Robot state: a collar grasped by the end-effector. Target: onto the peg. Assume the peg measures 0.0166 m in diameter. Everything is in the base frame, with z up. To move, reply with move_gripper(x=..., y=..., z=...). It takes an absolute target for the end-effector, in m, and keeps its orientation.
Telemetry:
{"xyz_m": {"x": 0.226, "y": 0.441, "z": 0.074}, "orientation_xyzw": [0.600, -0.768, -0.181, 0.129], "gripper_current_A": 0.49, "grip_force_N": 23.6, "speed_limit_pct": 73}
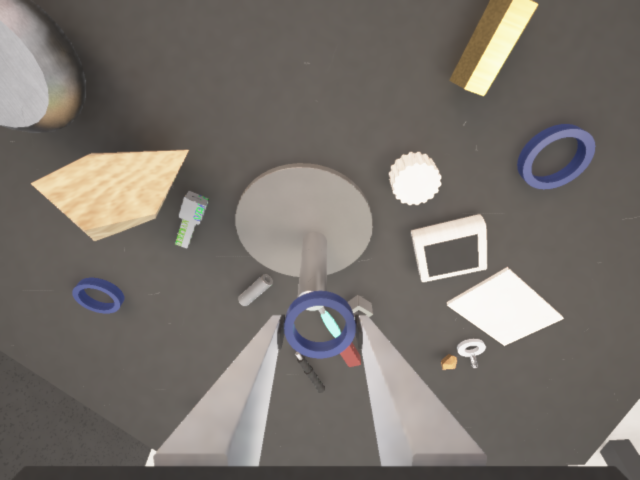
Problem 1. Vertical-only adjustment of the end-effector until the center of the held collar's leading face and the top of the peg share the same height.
move_gripper(x=0.226, y=0.441, z=0.062)
